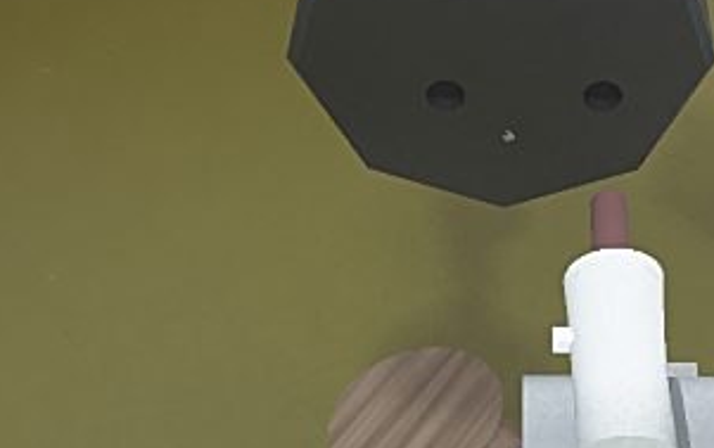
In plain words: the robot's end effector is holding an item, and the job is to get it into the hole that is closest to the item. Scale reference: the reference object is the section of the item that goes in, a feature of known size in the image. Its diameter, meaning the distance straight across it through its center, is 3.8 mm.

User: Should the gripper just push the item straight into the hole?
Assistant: Yes. It's lined up and straight, so push it straight in.

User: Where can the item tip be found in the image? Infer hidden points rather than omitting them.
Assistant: [608, 201]

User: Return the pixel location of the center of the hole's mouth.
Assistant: [602, 96]

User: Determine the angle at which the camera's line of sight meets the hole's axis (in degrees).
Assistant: 41 deg

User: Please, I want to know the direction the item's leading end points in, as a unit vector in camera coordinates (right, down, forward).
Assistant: [0.00, -0.83, 0.55]

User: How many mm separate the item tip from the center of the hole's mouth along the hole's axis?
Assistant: 16 mm

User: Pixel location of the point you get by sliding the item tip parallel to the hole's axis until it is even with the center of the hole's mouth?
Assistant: [601, 96]
